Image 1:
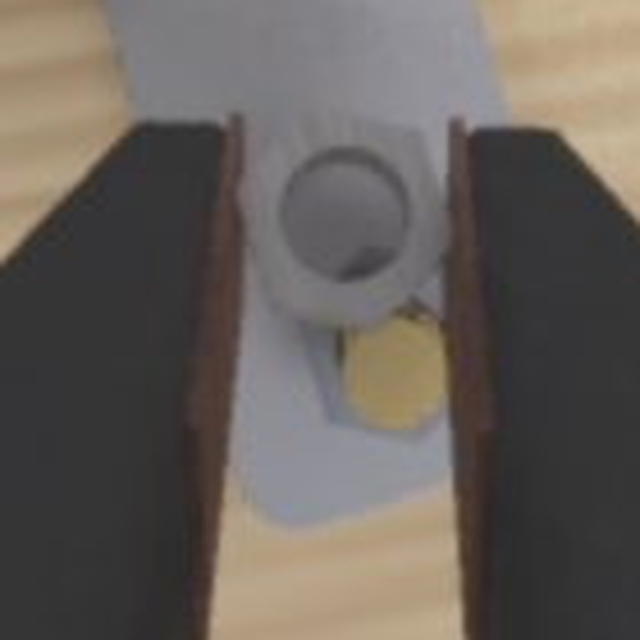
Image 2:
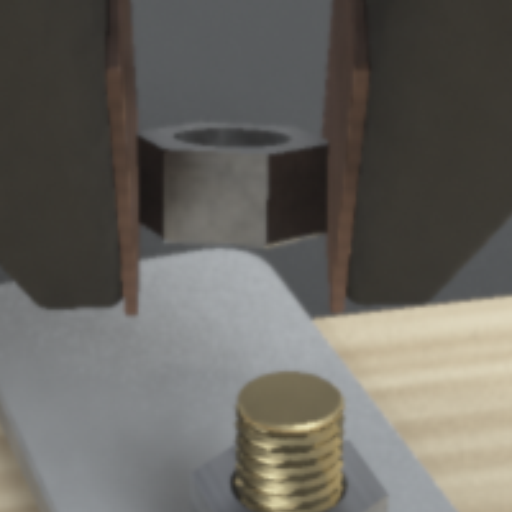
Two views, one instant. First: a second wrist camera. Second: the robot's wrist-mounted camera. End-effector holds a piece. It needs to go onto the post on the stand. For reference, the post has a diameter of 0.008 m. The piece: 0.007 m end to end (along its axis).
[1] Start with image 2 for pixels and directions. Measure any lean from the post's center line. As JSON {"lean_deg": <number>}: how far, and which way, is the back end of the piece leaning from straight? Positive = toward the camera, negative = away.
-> {"lean_deg": -16}
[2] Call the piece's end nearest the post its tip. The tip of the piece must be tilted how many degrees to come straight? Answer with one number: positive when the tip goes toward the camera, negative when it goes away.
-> -16°
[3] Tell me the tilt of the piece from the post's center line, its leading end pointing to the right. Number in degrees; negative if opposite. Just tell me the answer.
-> -1
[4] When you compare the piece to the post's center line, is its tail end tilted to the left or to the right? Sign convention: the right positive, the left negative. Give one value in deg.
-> 1
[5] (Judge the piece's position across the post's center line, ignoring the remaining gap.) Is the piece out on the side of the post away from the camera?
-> Yes
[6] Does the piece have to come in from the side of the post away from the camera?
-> Yes
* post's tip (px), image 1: [394, 372]
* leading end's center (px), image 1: [342, 228]
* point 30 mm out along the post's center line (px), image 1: [410, 496]
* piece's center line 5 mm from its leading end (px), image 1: [344, 217]
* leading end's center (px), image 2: [230, 228]
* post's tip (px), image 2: [290, 397]
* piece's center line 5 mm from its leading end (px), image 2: [232, 161]
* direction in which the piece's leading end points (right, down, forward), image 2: [-0.02, 0.96, 0.29]
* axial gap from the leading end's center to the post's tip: 0.78 cm
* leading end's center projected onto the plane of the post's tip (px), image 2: [231, 319]
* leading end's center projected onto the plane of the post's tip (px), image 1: [342, 213]
